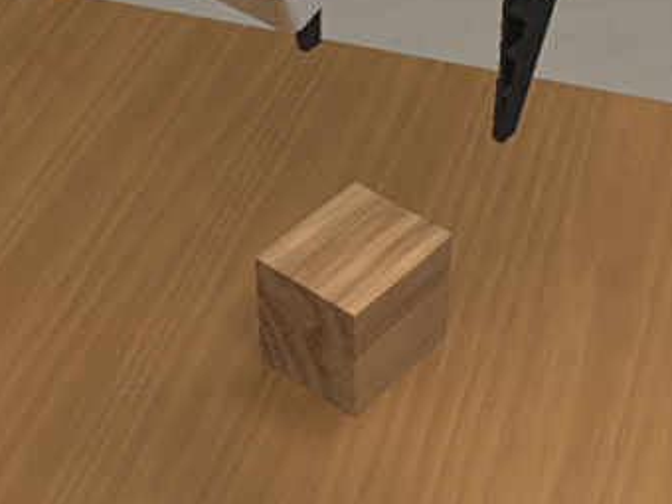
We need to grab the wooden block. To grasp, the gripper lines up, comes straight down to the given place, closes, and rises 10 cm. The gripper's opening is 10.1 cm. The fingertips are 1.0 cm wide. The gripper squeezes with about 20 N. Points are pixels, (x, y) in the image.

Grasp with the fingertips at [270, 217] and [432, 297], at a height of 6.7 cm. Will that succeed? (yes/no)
yes
